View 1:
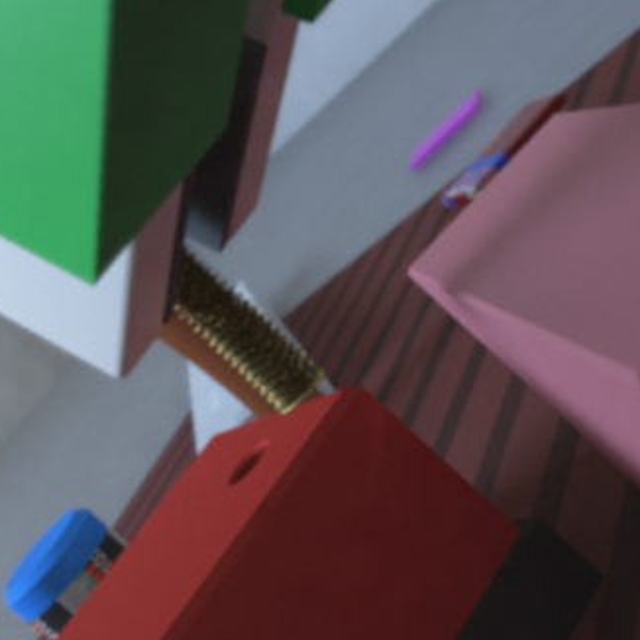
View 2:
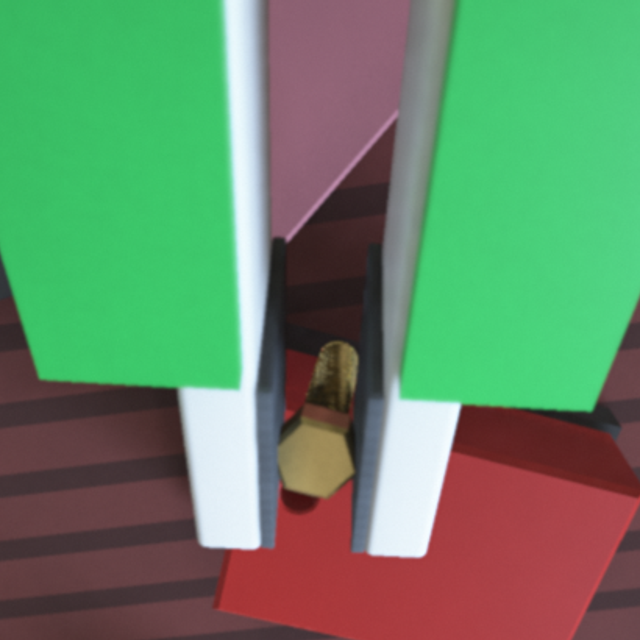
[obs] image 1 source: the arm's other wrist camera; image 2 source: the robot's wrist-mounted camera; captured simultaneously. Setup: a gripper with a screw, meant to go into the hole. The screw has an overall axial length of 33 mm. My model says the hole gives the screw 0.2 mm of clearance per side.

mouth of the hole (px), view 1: x=248, y=463
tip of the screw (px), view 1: x=304, y=393
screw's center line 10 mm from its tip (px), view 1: x=229, y=320
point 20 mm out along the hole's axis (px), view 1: x=122, y=351
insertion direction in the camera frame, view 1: [0.74, 0.66, 0.08]
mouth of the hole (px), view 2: x=298, y=495
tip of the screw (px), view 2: x=338, y=360
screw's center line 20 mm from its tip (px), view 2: x=325, y=414
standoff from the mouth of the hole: 6 mm
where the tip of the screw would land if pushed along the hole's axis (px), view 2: x=339, y=346
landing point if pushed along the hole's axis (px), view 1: x=351, y=437

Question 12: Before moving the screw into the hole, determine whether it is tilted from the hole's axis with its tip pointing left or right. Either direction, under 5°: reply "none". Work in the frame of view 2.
none

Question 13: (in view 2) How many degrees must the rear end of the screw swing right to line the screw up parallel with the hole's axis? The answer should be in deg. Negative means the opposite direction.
3

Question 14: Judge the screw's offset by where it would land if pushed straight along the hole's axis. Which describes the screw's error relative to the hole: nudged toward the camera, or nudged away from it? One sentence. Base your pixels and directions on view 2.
It's nudged toward the camera.

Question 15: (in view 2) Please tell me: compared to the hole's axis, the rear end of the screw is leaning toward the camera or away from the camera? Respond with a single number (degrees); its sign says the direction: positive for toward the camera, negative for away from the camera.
-1

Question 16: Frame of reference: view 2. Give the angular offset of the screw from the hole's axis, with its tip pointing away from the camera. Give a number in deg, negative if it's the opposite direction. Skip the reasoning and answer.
-1

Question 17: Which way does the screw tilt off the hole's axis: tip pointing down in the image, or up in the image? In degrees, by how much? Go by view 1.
2° down

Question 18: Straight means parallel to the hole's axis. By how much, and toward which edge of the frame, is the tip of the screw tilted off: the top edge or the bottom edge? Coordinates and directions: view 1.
2° toward the bottom edge
